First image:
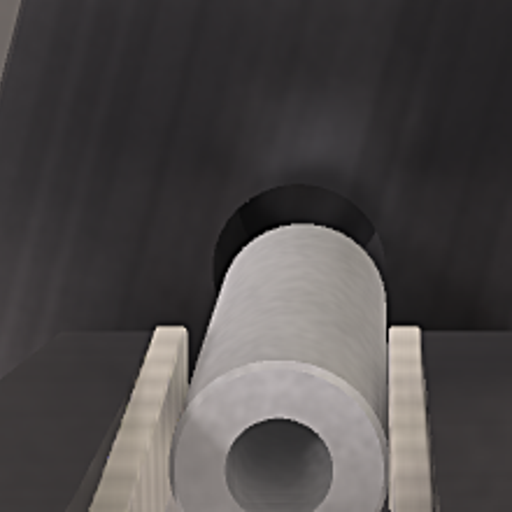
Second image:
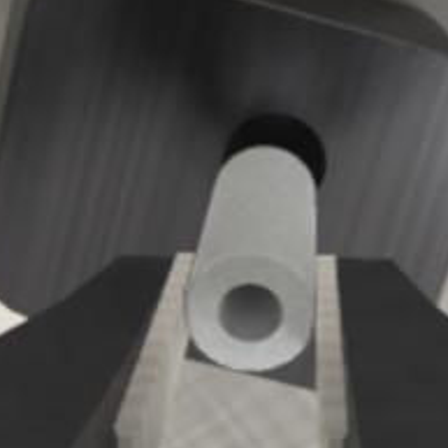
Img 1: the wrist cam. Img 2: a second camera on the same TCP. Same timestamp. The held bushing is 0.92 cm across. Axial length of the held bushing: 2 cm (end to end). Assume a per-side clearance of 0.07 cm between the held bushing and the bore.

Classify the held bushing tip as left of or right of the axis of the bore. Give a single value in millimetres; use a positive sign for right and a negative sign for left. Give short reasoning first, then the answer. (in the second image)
Tip at (264, 194), bore at (274, 163)
Gap along the axis ≈ 7.2 mm
Pushed straight in, it lands at (268, 165)
Its miss has a component of 5.8 px left
Scale that way ≈ 9.96 px/mm
Offset = 5.8 / 9.96 = 0.6 mm
Answer: -0.6

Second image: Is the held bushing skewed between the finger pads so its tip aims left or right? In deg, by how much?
0°

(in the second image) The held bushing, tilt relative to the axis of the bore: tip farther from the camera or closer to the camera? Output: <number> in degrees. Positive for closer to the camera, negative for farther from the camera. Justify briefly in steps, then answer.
If it were straight, the held bushing would be seen about 24° from end-on
It's seen about 24° from end-on
Its back end leans 24 - 24 = 0°
Answer: 0

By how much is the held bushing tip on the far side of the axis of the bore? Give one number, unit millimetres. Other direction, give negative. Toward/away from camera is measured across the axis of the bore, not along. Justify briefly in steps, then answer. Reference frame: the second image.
The second image: tip at (264, 194), bore at (274, 163)
The first image: tip at (303, 305), bore at (298, 269)
Let g be the gap along the axis, d the offset away from the second image's camera, and s the offset to the right in the second image
s ≈ -0.6 mm
In the second image it looks 2.9 mm out along the axis: 0.37 g + 0.93 d + 0.01 s = 2.9
In the first image it looks 1.9 mm out along the axis: 0.31 g - 0.95 d + 0.06 s = 1.9
Solving: g = 7.1 mm, d = 0.3 mm
Answer: 0.3

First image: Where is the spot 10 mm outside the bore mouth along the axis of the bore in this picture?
(289, 327)

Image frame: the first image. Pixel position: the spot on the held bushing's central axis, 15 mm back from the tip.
(286, 418)

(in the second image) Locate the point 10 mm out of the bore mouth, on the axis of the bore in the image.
(270, 204)

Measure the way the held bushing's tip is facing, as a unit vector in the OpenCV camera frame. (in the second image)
[0.00, -0.21, 0.98]

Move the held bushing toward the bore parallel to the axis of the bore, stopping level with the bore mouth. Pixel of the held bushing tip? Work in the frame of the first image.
(308, 265)

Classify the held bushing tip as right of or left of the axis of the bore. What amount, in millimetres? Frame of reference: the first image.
0.6 mm right
